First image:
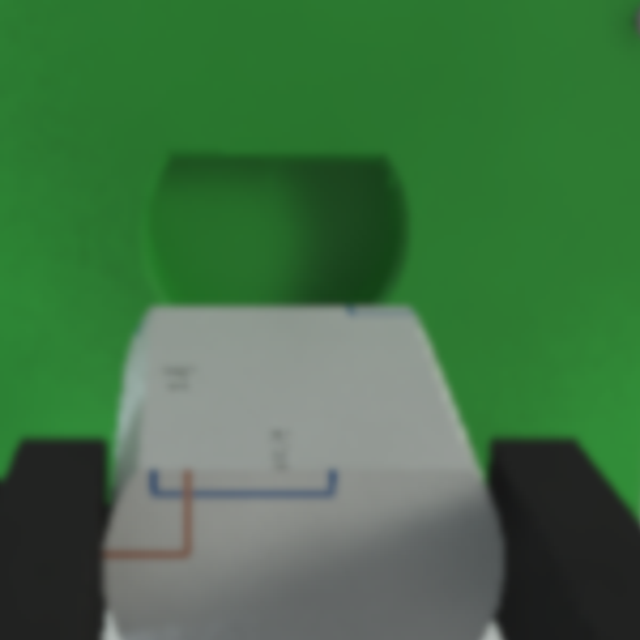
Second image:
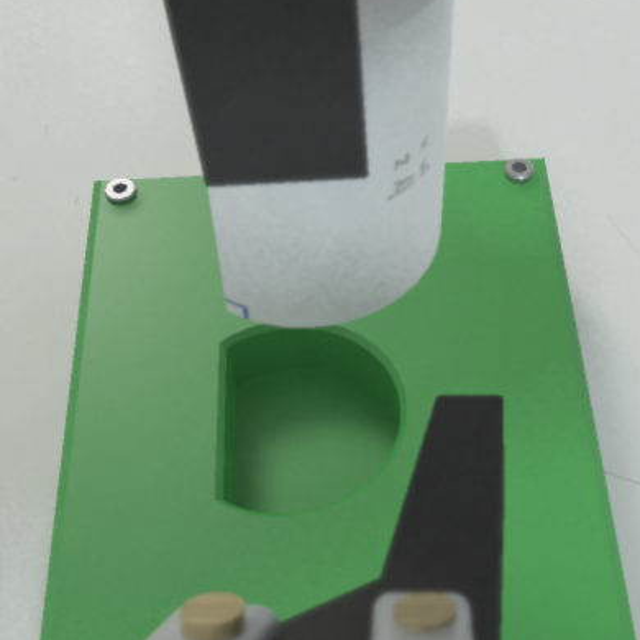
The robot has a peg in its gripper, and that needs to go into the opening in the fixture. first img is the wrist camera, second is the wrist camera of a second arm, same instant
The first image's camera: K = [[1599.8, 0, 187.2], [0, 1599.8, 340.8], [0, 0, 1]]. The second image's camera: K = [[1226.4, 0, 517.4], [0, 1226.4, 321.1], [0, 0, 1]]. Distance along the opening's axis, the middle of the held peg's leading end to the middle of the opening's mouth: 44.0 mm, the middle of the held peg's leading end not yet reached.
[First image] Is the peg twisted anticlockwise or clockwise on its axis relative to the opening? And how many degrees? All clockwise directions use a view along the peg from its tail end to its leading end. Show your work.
Across its leading end, its midline runs from (124, 391) to (433, 391)
Matched to the opening, that would run from (124, 390) to (433, 392)
So it's rolled about 0°
Answer: 0°
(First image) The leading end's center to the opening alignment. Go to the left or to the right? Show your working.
Leading end at (278, 391), opening at (274, 234)
Gap along the axis ≈ 44.0 mm
Pushed straight in, it lands at (260, 280)
Its miss has a component of 12.8 px to the left
Scale that way ≈ 7.64 px/mm
Offset = 12.8 / 7.64 = 1.7 mm
Answer: right
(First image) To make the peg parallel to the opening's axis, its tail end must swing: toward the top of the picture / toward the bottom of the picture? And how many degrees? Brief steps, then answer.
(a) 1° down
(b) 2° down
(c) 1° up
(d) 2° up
Leading end at (278, 391)
30 mm back along its center line: (295, 517)
If it were straight, that would be at (297, 505)
The difference has a component of 12.4 px toward the bottom of the picture
At about 10.55 px/mm, that's 12.4 / 10.55 = 1.2 mm
Its tail end leans asin(1.2 / 30) = 2° that way, so its leading end points toward the top of the picture
Answer: d
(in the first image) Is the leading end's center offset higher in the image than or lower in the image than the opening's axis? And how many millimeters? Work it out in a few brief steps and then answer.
Leading end at (278, 391), opening at (274, 234)
Gap along the axis ≈ 44.0 mm
Pushed straight in, it lands at (260, 280)
Its miss has a component of 46.4 px toward the bottom of the picture
Scale that way ≈ 7.41 px/mm
Offset = 46.4 / 7.41 = 6.3 mm
Answer: 6.3 mm lower
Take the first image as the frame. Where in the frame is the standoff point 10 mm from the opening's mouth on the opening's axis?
(278, 253)
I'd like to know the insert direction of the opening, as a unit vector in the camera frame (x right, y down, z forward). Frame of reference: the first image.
[0.00, -0.30, 0.95]
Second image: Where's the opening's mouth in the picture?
(289, 412)
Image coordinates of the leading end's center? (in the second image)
(306, 220)
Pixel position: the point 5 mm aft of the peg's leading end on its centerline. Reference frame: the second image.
(304, 192)
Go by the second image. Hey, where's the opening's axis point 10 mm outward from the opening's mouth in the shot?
(282, 374)
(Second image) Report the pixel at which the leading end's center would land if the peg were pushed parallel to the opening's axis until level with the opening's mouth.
(331, 418)
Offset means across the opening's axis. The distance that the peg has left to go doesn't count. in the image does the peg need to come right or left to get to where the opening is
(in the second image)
left
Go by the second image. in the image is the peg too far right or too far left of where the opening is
too far right
